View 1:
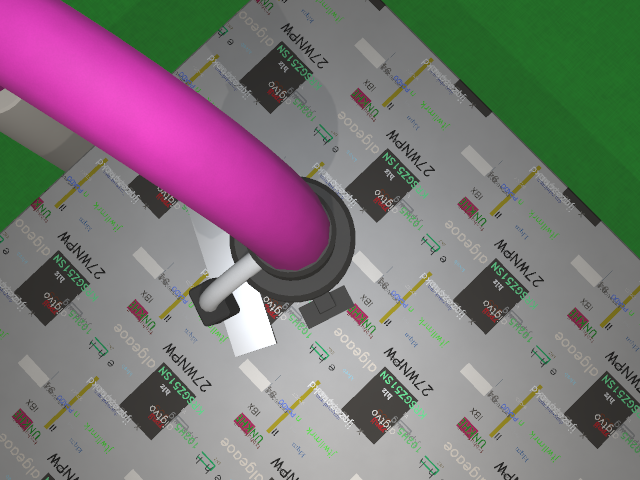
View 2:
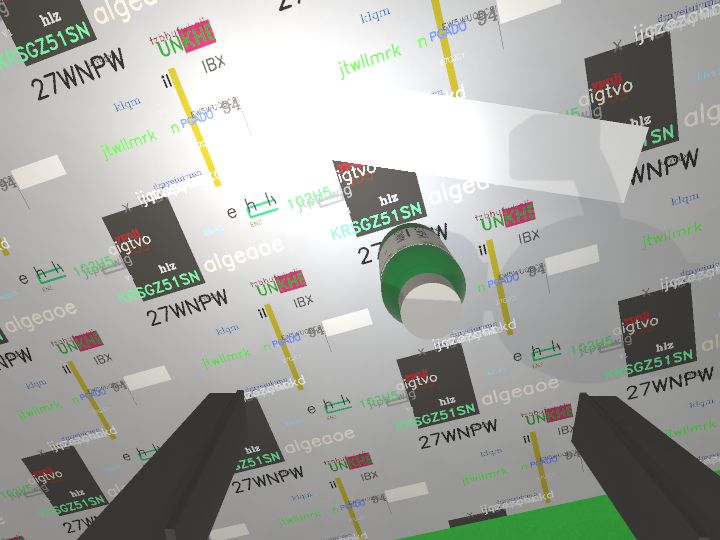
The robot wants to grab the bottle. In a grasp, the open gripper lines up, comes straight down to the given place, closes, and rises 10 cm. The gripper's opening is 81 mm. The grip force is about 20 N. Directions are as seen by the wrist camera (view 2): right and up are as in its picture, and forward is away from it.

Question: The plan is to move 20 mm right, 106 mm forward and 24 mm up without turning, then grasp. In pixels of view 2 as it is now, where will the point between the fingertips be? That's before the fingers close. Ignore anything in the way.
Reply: [424, 294]

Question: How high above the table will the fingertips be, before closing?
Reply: 76 mm

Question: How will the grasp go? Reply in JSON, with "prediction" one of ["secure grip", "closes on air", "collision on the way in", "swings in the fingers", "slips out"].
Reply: {"prediction": "secure grip"}

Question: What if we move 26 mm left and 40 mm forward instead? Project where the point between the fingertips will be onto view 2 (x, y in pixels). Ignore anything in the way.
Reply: [319, 374]

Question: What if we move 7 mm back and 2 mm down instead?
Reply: [412, 433]

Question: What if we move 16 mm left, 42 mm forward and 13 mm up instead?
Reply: [347, 336]

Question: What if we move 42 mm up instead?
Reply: [409, 246]
